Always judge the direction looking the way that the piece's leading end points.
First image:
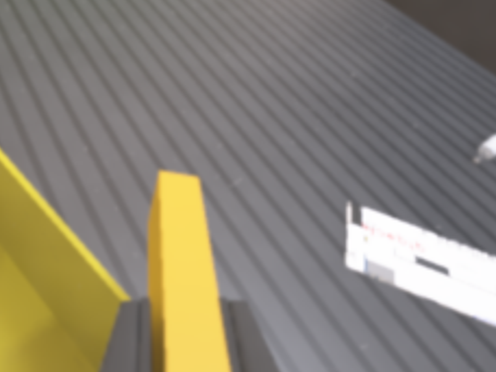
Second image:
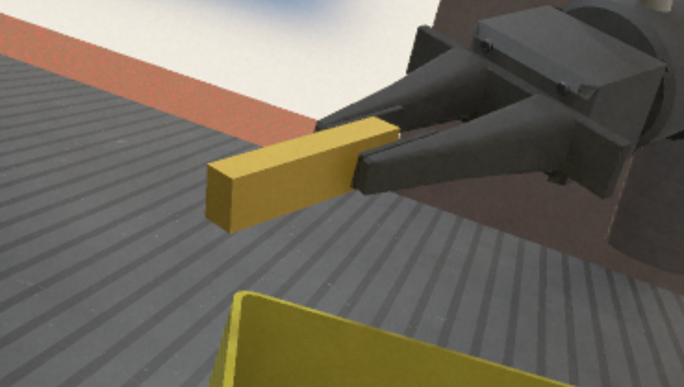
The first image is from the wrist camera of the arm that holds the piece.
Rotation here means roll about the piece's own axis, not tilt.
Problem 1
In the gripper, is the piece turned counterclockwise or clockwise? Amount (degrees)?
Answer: 11° clockwise
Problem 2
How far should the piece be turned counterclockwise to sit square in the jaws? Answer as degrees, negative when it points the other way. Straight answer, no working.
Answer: 11
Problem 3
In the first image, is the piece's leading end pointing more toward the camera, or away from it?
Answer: Away
